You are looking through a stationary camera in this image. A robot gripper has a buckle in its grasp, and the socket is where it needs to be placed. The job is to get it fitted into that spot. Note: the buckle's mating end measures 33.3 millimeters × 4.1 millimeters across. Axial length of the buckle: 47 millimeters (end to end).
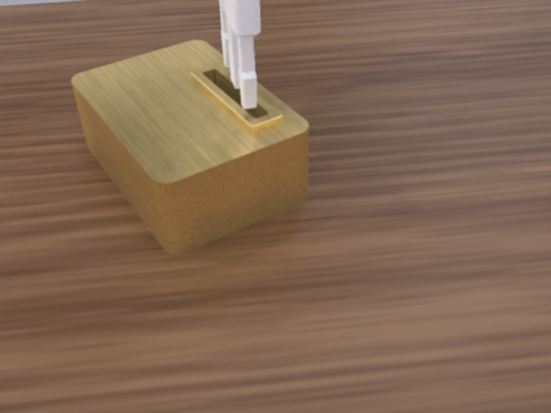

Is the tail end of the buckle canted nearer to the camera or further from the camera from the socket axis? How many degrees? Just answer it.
0°
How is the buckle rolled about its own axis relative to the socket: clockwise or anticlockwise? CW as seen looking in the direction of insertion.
clockwise
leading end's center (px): [239, 84]
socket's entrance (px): [233, 92]
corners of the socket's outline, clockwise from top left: [201, 72], [214, 68], [270, 113], [255, 119]
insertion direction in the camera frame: [0.02, 0.77, 0.64]
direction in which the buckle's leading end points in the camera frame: [0.02, 0.77, 0.64]
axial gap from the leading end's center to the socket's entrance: 2 mm
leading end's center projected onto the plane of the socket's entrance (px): [240, 90]
